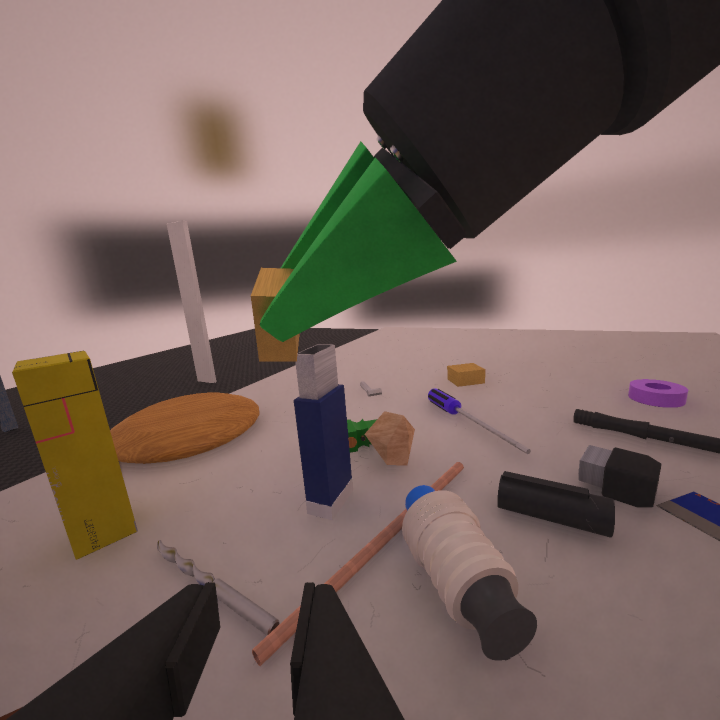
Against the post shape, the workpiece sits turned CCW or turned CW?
CCW
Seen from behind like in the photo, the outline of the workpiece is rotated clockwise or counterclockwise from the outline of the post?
counterclockwise
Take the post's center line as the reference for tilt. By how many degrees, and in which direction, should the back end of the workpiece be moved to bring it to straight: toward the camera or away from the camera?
23°, away from the camera
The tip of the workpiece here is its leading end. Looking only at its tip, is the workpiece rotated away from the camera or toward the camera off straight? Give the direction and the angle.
Away from the camera, 23°
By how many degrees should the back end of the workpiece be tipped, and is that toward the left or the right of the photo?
3°, toward the left.
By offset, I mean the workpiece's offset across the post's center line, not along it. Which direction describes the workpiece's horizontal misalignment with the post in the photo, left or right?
Left
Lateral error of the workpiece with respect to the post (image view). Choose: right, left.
Left
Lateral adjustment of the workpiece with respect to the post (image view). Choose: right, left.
Right
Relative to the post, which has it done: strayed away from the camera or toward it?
toward
